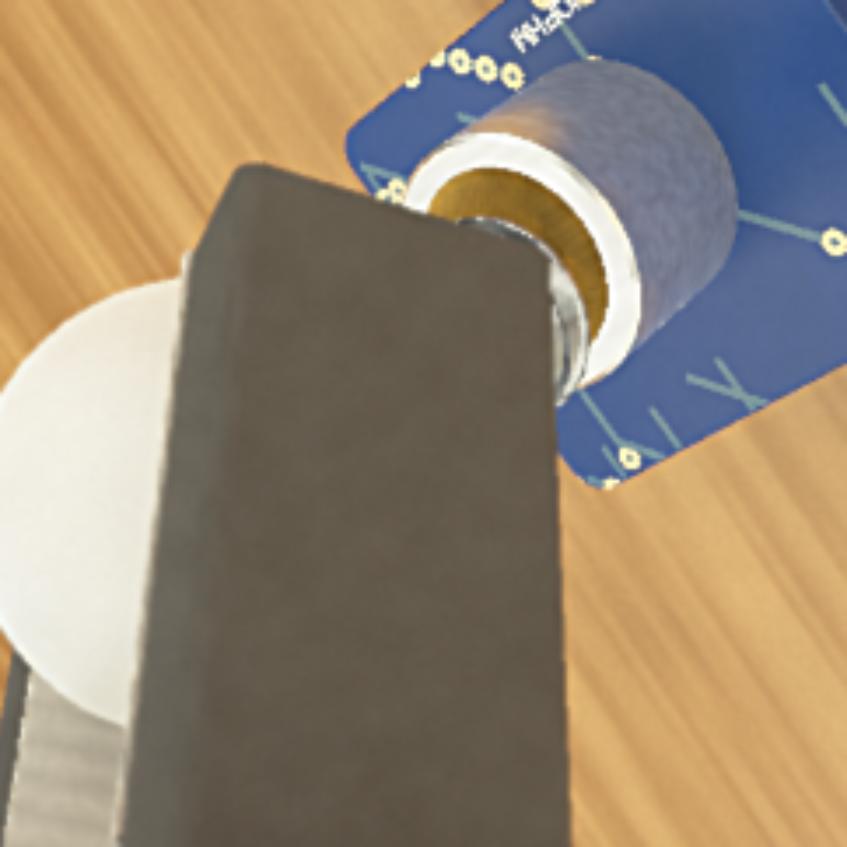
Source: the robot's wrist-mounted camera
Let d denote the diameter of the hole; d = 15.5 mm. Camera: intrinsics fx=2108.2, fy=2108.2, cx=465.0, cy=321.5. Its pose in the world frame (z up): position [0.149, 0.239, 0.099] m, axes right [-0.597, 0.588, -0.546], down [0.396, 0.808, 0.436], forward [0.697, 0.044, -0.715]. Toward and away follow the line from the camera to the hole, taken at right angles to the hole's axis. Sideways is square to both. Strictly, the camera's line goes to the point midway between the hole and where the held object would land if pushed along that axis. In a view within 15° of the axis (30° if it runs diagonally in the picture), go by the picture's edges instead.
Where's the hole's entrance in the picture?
[513, 267]
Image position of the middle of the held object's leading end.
[503, 313]
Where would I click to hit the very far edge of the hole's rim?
[452, 317]
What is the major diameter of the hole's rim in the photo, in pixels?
219
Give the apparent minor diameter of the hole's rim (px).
161
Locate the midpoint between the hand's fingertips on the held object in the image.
[261, 431]
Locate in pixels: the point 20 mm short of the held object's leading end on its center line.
[312, 436]
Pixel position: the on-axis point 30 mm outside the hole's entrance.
[249, 476]
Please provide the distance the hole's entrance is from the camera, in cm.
14.8 cm
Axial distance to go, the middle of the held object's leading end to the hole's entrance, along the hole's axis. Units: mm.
11.2 mm
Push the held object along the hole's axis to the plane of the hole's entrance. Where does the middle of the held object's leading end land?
[591, 241]
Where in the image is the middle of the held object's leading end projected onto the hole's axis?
[424, 338]
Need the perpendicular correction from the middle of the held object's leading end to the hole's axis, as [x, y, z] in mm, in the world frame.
[7.2, -1.5, 0.0]
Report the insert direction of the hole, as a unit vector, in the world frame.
[0.00, 0.00, -1.00]
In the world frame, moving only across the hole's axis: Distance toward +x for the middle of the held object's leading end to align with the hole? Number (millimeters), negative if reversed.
7.2
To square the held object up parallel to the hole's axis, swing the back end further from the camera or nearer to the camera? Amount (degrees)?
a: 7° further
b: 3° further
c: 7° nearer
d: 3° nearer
b
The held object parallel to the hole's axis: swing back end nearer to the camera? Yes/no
No
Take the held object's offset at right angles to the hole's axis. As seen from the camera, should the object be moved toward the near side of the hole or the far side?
far
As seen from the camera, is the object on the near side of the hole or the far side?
near
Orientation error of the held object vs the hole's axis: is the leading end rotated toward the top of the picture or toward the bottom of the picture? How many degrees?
4° down
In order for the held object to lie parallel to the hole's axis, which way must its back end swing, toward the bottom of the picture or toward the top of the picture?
Down
